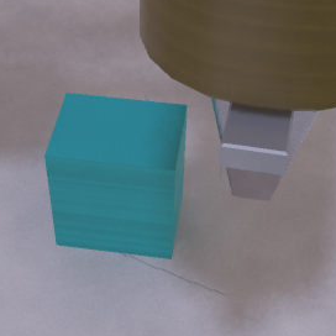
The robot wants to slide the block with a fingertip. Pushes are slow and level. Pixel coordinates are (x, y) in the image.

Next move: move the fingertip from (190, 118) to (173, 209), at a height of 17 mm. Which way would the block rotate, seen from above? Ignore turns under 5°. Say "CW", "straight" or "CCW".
CW
